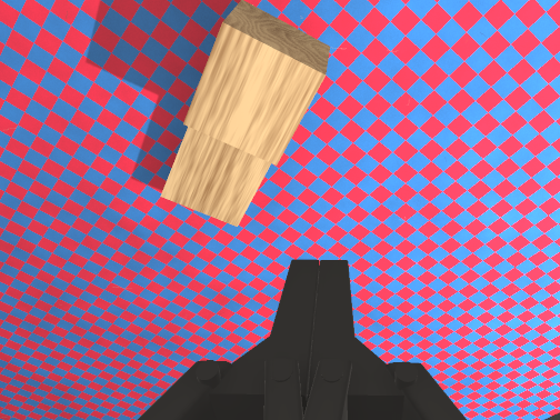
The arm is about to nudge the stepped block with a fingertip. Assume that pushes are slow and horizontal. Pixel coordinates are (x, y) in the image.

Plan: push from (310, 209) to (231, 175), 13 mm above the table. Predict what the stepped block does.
It slides, and turns clockwise by about 20° (seen from above).
